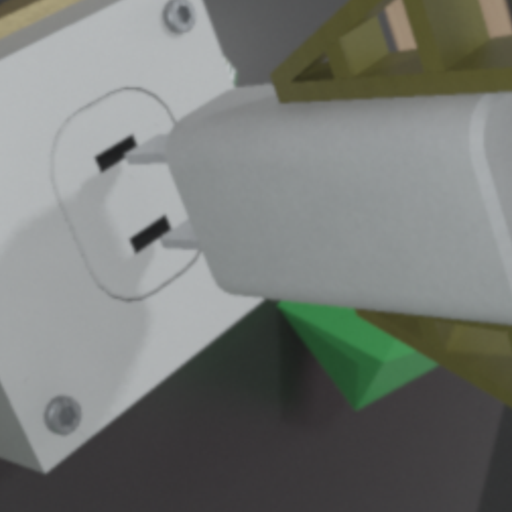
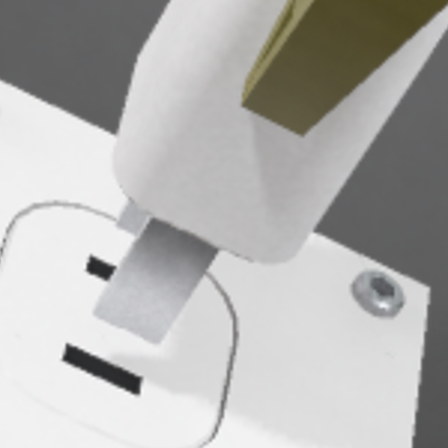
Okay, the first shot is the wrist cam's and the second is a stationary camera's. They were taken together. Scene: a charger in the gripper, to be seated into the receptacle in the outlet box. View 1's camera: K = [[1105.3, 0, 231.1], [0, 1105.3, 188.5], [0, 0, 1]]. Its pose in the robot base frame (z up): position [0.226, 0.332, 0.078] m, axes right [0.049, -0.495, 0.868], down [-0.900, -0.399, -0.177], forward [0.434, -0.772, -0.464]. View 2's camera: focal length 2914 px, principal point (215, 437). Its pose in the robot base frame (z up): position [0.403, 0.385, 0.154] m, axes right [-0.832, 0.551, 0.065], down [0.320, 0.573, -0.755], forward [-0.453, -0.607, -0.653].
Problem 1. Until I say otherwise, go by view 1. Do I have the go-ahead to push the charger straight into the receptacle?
Yes. It's lined up and straight, so push it straight in.

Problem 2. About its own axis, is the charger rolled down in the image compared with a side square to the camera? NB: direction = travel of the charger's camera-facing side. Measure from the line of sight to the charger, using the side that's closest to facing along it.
Yes
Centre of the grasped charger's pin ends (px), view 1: (158, 191)
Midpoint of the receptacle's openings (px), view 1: (134, 194)
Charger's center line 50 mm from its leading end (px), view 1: (459, 191)
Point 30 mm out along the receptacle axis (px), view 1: (283, 195)
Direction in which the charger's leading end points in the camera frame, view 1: [-0.66, 0.00, 0.75]
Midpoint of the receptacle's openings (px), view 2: (113, 324)
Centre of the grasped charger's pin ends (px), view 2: (135, 282)
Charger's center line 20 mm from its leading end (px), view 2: (238, 116)
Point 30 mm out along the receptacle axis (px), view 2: (269, 75)
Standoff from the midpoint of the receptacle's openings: 5.4 mm
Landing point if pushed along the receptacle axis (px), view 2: (109, 324)
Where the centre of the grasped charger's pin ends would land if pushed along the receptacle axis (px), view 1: (135, 191)

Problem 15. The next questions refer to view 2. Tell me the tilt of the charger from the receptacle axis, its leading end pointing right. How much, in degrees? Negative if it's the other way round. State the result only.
0
